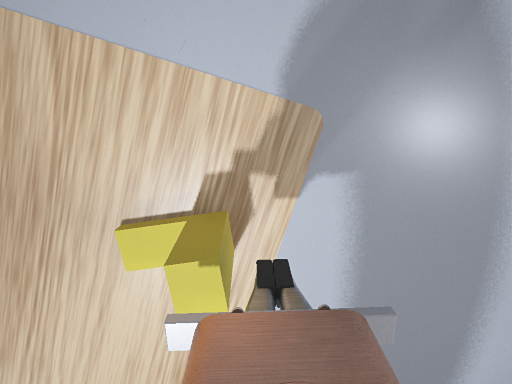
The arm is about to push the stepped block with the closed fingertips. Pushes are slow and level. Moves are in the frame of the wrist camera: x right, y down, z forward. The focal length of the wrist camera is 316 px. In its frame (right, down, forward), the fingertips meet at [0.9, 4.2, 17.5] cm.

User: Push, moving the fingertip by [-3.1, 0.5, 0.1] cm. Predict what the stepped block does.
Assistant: It slides along with almost no turn.
